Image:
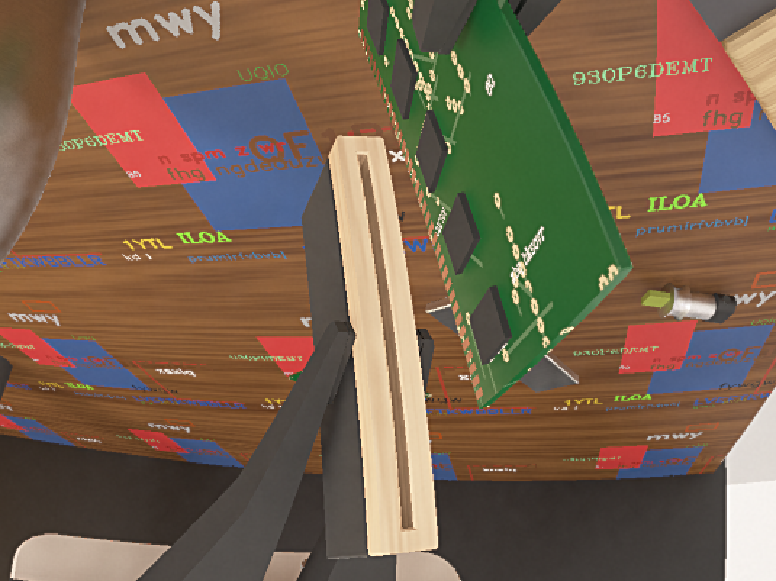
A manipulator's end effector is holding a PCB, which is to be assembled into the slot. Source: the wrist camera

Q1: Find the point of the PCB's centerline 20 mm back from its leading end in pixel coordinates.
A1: (440, 129)
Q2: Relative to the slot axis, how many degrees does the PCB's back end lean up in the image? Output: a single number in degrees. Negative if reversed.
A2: 1
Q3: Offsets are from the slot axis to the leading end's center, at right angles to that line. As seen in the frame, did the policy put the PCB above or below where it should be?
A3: Above
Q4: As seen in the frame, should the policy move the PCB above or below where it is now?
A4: Below
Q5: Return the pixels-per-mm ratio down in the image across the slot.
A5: 5.1
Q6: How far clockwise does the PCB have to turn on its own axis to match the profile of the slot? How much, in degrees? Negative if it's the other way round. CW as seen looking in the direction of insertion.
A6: 7
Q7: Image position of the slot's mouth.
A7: (389, 325)
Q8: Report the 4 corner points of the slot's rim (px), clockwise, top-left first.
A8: (358, 157), (368, 158), (414, 521), (402, 522)
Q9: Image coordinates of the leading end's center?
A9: (421, 196)
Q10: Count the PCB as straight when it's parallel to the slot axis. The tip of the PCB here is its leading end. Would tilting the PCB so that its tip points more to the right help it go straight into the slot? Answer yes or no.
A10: no
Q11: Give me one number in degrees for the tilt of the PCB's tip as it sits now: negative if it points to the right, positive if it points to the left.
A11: -11°
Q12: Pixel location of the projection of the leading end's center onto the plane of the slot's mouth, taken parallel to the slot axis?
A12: (383, 249)
